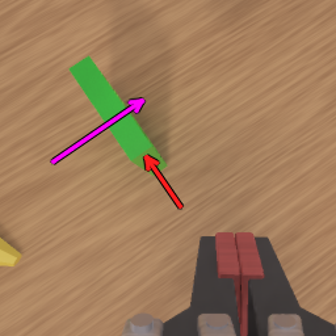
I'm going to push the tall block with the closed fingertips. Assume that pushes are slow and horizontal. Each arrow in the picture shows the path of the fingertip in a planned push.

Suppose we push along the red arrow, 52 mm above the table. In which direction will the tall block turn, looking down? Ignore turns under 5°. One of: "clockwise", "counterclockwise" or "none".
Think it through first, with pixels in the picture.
The push goes from [180, 206] to [146, 157].
In the picture, it goes mostly up.
The center of mass is at [126, 125].
The push's line passes through the center of mass.
Pushing up, through the center of mass, slides it with almost no turn.
Answer: none
